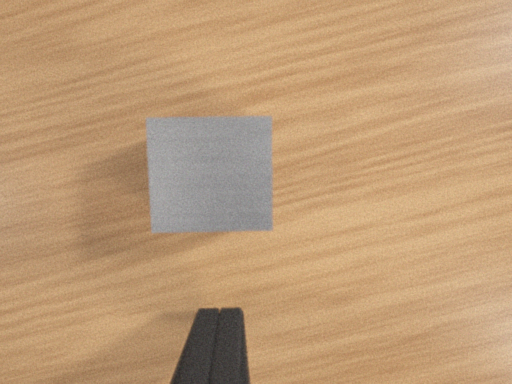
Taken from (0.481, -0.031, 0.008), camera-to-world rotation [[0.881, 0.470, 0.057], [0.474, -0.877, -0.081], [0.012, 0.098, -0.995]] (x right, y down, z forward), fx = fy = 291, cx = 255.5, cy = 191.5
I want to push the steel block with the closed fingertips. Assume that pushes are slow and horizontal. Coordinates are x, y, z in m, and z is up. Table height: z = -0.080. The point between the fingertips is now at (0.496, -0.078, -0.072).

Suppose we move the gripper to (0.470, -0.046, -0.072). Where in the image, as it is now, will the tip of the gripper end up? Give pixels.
(193, 191)

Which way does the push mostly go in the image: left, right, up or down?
up

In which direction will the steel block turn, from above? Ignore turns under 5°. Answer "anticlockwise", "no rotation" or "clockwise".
clockwise
